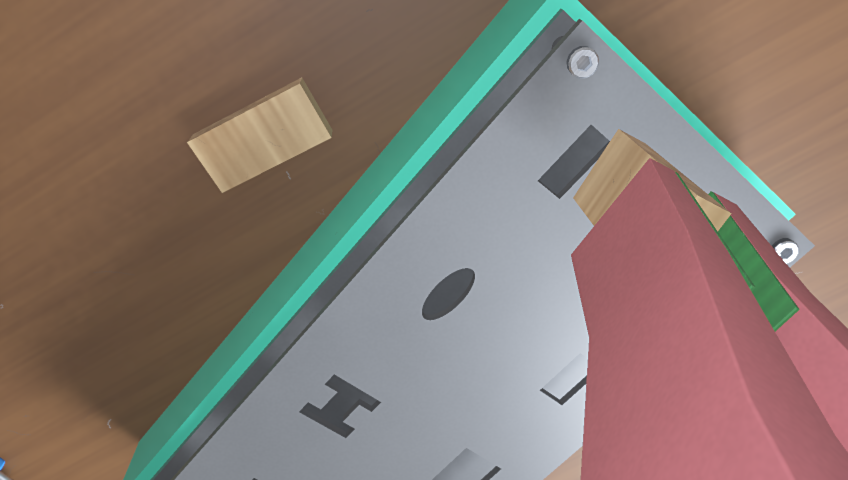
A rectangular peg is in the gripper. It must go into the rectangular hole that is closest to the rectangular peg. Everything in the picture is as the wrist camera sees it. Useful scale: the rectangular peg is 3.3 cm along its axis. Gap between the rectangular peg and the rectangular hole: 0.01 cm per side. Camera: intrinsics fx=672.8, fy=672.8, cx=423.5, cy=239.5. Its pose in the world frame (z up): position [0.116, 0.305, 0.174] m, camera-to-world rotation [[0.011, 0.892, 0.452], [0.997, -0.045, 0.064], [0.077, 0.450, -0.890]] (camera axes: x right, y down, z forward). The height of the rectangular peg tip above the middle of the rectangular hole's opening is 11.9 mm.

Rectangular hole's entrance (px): [574, 162]
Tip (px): [608, 171]
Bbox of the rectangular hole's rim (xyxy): [537, 124, 613, 199]
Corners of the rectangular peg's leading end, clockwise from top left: [618, 128], [645, 143], [599, 211], [572, 197]
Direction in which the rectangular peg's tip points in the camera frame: [-0.09, -0.44, 0.89]
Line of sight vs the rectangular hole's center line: 26°
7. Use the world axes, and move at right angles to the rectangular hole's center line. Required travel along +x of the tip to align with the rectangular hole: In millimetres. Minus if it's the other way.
+2.5
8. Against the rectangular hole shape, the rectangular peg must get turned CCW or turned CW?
CW
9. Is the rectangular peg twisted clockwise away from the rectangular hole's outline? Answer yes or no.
No
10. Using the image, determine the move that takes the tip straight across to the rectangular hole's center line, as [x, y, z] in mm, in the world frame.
[2.5, -3.1, 0.0]
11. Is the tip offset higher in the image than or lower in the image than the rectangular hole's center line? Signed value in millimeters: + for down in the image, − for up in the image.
-2.5
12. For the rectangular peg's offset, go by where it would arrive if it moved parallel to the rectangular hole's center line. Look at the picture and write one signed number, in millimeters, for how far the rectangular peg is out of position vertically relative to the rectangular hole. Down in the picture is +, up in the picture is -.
-2.5 mm
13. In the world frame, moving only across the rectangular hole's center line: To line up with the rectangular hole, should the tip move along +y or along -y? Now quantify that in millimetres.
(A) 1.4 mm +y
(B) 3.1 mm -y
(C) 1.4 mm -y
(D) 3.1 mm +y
B
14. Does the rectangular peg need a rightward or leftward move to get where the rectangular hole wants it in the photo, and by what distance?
Leftward, 3.1 mm
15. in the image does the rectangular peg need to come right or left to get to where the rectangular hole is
left
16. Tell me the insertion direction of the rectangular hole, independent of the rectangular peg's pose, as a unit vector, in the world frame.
[0.00, 0.00, -1.00]
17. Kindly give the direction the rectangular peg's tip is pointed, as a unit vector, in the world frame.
[0.01, -0.01, -1.00]
